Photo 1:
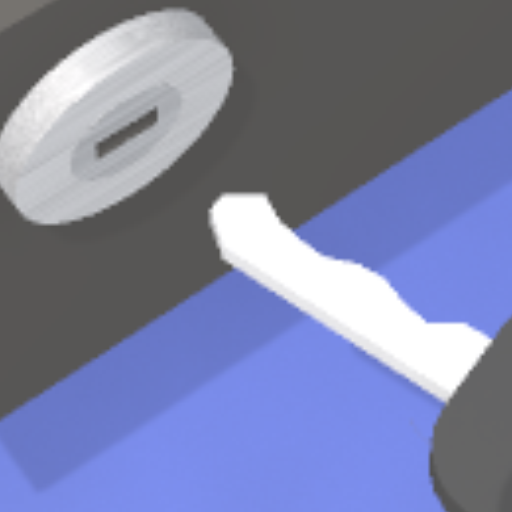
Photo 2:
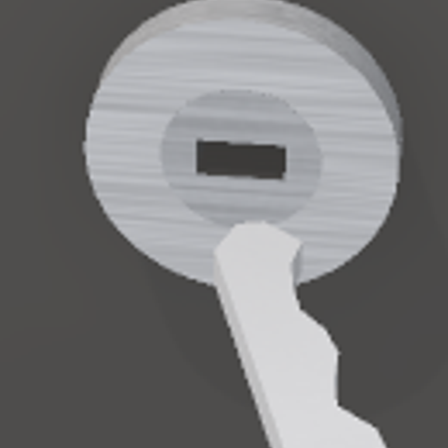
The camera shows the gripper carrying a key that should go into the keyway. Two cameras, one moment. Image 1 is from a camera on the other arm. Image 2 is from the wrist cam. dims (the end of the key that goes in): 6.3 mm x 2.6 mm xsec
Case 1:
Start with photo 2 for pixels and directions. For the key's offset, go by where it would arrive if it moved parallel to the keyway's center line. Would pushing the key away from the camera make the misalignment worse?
No

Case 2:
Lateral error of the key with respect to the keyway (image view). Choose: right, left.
Right

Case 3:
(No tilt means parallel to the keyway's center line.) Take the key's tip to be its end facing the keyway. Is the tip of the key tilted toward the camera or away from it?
away

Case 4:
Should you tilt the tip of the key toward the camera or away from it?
toward

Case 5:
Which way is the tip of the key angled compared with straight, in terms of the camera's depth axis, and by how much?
Away from the camera, 3.9°

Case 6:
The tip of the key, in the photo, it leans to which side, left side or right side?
left

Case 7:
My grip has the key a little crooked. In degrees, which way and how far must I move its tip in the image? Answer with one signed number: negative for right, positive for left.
-18.2°

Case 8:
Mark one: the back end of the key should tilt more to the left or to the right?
left
